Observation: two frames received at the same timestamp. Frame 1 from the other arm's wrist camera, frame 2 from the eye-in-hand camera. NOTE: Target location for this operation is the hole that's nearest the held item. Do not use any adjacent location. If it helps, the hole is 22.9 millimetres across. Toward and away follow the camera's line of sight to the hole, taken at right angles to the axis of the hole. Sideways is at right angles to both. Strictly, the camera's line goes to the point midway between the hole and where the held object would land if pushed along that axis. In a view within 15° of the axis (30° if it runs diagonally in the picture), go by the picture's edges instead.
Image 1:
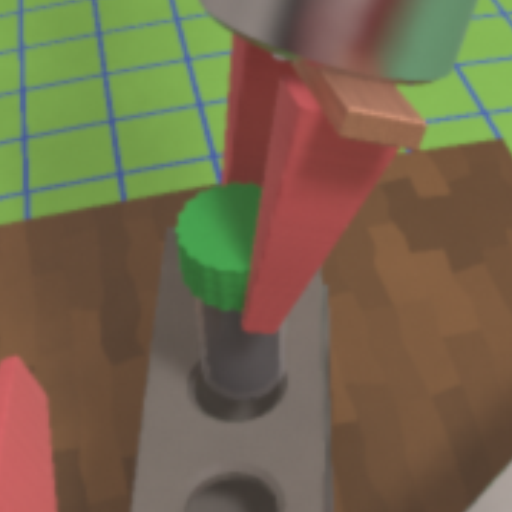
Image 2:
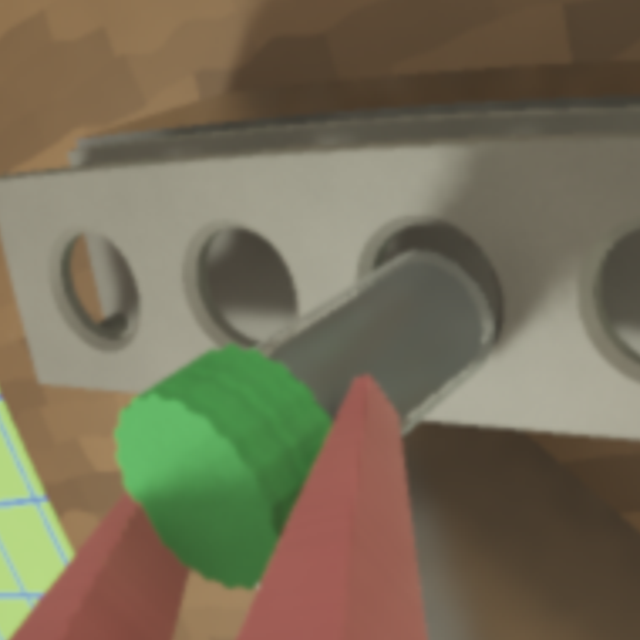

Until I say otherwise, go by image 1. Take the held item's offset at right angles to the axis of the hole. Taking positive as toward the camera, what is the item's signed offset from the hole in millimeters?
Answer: -2.7 mm

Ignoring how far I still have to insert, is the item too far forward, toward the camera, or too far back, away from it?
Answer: It's too far back.

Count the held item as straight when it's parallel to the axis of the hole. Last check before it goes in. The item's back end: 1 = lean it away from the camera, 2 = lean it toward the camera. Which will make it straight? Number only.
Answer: 1

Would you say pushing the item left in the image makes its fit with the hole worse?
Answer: No

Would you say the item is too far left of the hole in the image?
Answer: No

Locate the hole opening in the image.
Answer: [236, 383]

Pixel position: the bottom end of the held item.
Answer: [243, 367]

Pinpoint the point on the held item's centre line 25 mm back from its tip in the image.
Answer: [240, 307]

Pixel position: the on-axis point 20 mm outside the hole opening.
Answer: [229, 331]

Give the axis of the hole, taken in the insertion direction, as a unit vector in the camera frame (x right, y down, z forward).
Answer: [0.07, 0.65, 0.75]

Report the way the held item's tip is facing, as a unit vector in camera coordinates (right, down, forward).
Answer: [0.01, 0.57, 0.82]

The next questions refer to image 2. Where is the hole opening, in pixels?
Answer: [427, 296]

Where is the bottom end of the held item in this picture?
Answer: [437, 314]

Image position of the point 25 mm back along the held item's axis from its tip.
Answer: [338, 386]

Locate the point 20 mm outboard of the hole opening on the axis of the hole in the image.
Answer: [360, 343]

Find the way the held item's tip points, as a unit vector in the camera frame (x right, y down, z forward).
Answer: [0.45, -0.46, 0.77]

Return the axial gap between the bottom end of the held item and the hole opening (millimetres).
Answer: 2.7

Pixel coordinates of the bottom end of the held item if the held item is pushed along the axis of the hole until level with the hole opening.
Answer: [445, 308]

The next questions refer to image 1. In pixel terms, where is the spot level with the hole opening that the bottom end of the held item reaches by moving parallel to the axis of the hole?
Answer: [244, 374]

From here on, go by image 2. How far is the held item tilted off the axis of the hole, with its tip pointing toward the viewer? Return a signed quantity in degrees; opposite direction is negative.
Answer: 7

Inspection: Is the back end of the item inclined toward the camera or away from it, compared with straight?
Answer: The back end is inclined 7° away from the camera.

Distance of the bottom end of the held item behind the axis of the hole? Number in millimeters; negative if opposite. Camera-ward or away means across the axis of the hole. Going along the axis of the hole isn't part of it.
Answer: -1.6
